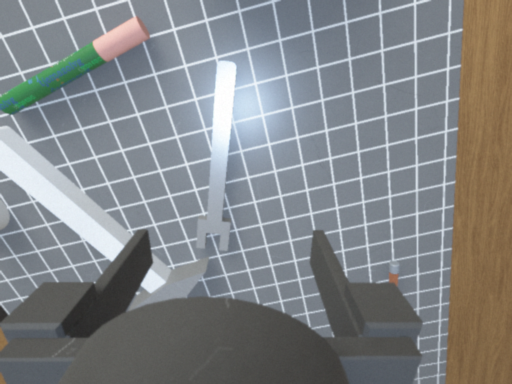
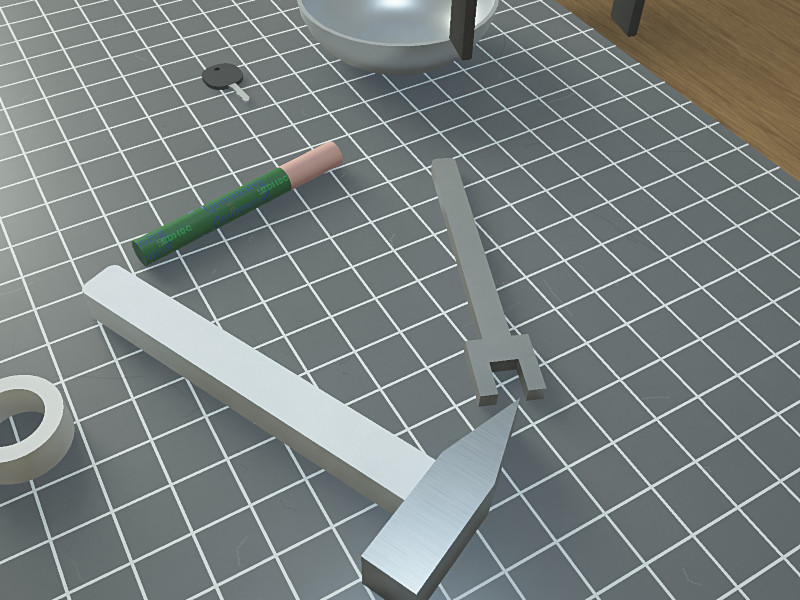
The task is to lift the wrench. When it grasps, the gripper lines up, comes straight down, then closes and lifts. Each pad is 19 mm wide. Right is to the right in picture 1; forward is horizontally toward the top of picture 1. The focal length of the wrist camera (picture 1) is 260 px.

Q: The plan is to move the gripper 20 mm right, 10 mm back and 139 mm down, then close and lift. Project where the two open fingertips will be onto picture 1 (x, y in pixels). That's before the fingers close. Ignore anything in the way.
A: [224, 173] and [300, 174]

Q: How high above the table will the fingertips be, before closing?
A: 4 mm

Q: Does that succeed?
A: No

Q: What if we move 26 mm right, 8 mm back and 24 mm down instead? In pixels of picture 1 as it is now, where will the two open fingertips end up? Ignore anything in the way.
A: [215, 233] and [346, 233]

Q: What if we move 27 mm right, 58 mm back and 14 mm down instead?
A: [219, 314] and [343, 314]

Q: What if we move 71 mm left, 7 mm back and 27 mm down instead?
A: [45, 229] and [176, 230]

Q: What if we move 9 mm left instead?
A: [132, 245] and [291, 246]
